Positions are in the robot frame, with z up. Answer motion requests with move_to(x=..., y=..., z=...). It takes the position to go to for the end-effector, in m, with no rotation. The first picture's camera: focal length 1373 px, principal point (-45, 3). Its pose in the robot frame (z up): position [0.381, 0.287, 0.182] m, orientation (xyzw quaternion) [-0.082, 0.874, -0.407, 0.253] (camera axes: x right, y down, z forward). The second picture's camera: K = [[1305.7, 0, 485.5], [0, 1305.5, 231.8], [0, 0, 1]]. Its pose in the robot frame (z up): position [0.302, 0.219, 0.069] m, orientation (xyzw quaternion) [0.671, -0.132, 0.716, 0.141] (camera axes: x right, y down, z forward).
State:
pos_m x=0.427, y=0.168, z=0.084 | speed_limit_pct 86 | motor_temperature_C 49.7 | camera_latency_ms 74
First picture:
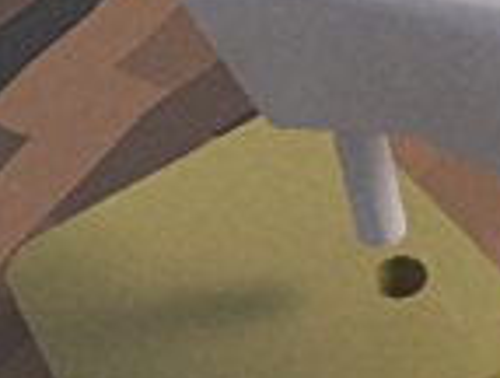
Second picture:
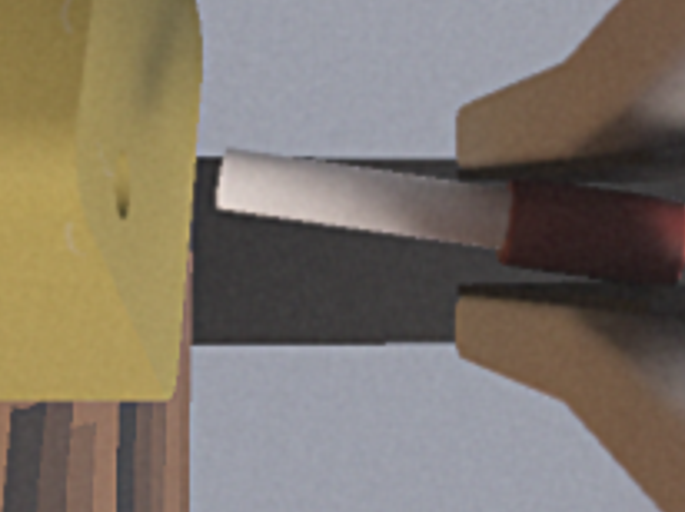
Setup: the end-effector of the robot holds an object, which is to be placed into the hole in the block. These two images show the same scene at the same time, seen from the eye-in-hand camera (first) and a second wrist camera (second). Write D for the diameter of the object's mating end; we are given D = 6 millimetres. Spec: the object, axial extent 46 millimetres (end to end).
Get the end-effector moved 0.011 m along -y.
move_to(x=0.427, y=0.157, z=0.084)
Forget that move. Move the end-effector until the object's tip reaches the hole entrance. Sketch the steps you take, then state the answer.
Now at x=0.427, y=0.168, z=0.084
Move by x=0.000, y=-0.001, z=-0.010
x: 0.427 + 0.000 = 0.427
y: 0.168 - 0.001 = 0.167
z: 0.084 - 0.010 = 0.074
So: move_to(x=0.427, y=0.167, z=0.074)
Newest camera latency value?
74 ms
